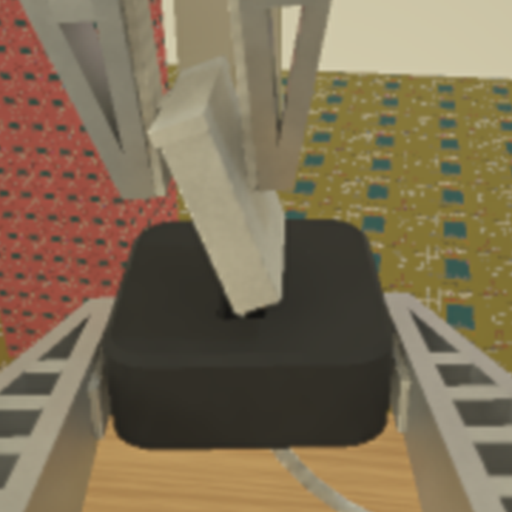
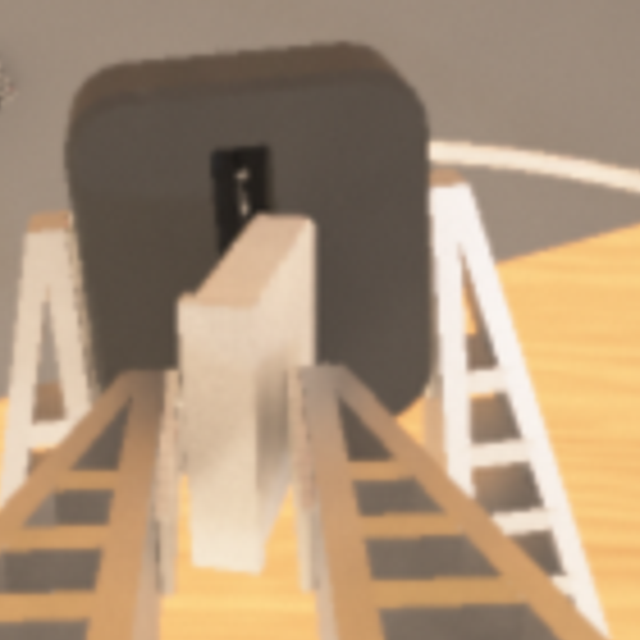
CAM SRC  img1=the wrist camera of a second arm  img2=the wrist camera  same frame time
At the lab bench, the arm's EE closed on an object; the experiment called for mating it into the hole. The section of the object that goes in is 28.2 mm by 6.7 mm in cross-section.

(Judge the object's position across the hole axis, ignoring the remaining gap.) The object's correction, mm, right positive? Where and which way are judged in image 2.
-2.1 mm
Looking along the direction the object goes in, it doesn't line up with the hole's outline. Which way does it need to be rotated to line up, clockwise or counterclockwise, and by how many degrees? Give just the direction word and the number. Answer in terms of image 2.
counterclockwise 3
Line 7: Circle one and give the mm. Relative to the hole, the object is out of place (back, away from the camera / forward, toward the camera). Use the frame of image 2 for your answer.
Back, away from the camera, 7.0 mm
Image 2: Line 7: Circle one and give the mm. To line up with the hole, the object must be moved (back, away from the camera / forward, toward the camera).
Forward, toward the camera, 7.0 mm
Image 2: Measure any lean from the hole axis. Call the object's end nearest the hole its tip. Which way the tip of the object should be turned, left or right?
It should be turned to the left.
